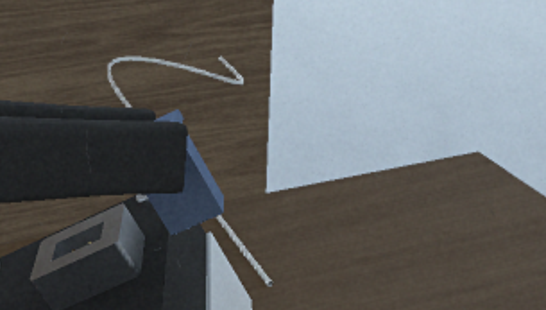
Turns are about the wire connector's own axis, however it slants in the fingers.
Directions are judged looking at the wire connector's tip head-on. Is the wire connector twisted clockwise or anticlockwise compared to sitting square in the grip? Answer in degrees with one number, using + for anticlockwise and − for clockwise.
27
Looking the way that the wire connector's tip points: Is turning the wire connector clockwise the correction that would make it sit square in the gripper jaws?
no
